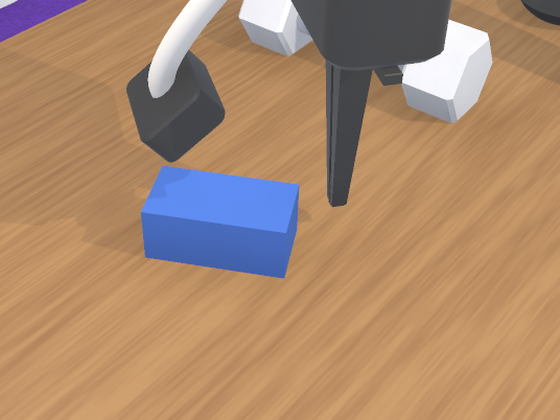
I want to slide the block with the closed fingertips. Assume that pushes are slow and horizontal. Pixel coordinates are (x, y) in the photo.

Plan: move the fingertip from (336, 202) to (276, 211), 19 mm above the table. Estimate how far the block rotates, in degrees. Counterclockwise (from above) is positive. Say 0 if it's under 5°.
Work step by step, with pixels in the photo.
In the photo, it goes mostly left.
The center of mass is at (222, 221).
The push's line passes through the center of mass.
Pushing left, through the center of mass, slides it with almost no turn.
Answer: 0
